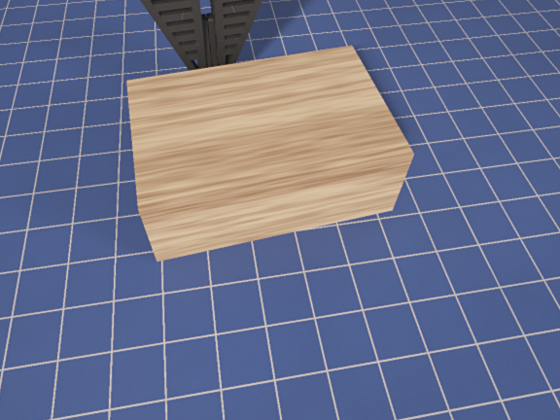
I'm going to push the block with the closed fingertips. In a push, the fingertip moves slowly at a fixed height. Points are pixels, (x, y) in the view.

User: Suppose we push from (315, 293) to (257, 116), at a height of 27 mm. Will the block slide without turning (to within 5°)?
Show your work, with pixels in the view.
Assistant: In the view, it goes mostly up.
The center of mass is at (261, 146). Projected to the push's height, it's at (261, 127).
The push's line passes through the center of mass.
Pushing up, through the center of mass, slides it with almost no turn.
Answer: Yes
